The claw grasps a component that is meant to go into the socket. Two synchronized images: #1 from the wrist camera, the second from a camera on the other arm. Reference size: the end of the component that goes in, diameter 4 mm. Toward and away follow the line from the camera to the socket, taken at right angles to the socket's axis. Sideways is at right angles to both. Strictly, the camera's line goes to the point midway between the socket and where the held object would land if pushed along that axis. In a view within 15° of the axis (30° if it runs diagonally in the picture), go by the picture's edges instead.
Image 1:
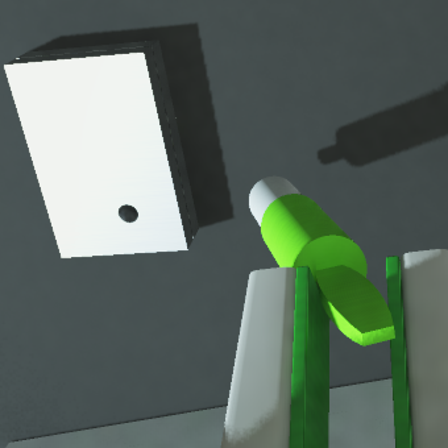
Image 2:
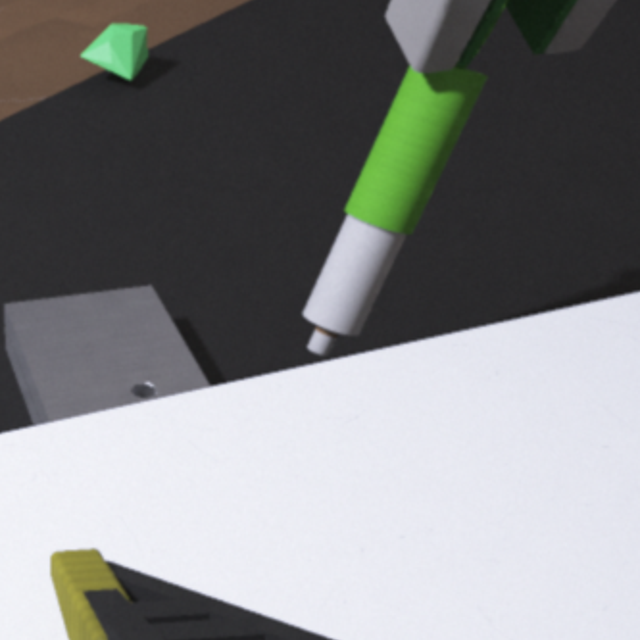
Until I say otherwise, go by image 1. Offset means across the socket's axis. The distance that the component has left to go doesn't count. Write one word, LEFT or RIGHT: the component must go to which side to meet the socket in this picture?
LEFT
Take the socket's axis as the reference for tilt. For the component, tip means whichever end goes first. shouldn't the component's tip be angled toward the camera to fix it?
yes
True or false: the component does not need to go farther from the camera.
False
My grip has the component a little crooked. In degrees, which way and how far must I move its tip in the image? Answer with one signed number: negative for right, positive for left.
-11.2°
